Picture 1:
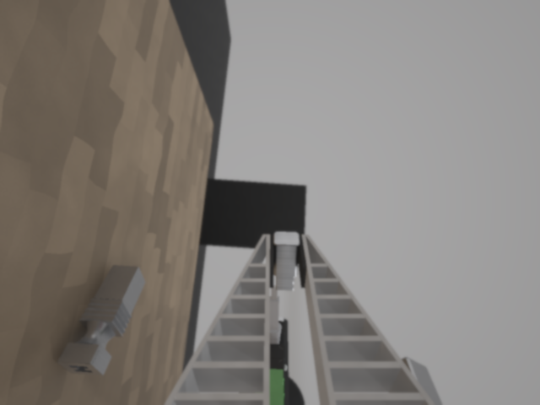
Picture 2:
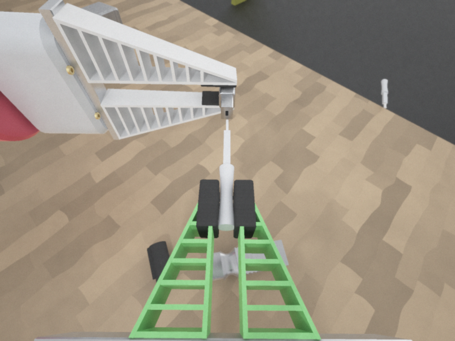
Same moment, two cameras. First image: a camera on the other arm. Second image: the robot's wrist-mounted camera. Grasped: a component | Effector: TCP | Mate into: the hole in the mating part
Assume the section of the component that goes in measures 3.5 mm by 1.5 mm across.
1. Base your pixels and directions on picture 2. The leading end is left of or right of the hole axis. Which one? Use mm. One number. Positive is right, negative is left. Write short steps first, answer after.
Leading end at (227, 121), hole at (226, 113)
Gap along the axis ≈ 1.5 mm
Pushed straight in, it lands at (227, 120)
Its miss has a component of 0.5 px right
Scale that way ≈ 1.56 px/mm
Offset = 0.5 / 1.56 = 0.3 mm
So: 0.3

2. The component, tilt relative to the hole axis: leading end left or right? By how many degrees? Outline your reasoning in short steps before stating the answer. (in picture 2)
Leading end at (227, 121)
50 mm back along its center line: (226, 189)
If it were straight, that would be at (226, 189)
The difference has a component of 0.0 px left
At about 1.93 px/mm, that's 0.0 / 1.93 = 0.0 mm
Its rear end leans asin(0.0 / 50) = 0° that way
So: 0°

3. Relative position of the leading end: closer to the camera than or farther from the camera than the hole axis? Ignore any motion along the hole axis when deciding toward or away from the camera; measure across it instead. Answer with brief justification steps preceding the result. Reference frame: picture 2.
Picture 2: leading end at (227, 121), hole at (226, 113)
Picture 1: leading end at (274, 286), hole at (284, 285)
Let g be the gap along the axis, d the offset away from picture 2's camera, and s the offset to the right in picture 2
s ≈ 0.3 mm
In picture 2 it looks 5.2 mm out along the axis: 0.66 g + 0.75 d = 5.2
In picture 1 it looks -5.6 mm across the axis (right is positive): -1.0 d - 0.03 s = -5.6
Solving: g = 1.5 mm, d = 5.6 mm
So: farther
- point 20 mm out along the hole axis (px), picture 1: (283, 308)
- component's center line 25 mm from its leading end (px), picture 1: (274, 314)
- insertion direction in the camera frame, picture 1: [0.00, -0.86, -0.50]
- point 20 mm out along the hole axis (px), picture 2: (226, 136)
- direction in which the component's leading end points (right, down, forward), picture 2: [0.01, -0.83, 0.55]
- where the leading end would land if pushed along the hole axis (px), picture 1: (274, 284)
